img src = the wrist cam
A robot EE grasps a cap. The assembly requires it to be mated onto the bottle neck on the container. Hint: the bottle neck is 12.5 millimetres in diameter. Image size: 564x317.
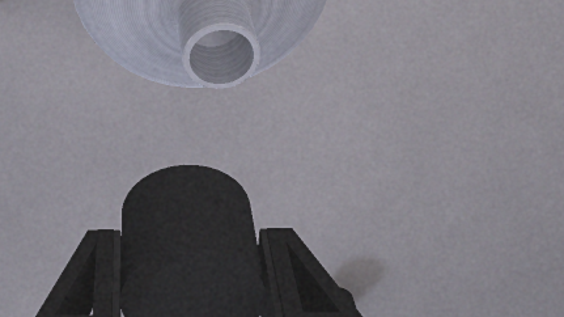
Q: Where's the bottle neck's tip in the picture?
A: [221, 57]
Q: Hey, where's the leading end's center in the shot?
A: [186, 212]
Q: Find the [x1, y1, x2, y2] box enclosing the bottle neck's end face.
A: [182, 24, 260, 89]
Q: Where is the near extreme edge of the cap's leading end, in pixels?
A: [176, 164]
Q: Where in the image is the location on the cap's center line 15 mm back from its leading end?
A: [192, 299]
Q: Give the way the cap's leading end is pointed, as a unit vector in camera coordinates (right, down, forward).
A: [-0.01, -0.51, 0.86]
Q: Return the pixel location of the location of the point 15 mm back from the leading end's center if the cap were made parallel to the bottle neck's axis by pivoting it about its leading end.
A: [197, 299]
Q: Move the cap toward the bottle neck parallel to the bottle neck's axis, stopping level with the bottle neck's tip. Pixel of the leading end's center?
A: [173, 116]
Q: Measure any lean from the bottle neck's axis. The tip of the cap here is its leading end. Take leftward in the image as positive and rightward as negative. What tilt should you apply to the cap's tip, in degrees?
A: 2°
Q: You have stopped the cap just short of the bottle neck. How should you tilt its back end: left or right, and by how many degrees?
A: Right, 2°
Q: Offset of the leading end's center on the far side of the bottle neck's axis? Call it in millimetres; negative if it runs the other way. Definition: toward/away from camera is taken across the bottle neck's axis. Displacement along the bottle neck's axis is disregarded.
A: +10
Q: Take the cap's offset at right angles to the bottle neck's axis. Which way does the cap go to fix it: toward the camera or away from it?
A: Toward the camera, 10 mm.
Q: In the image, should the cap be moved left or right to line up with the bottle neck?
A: Right
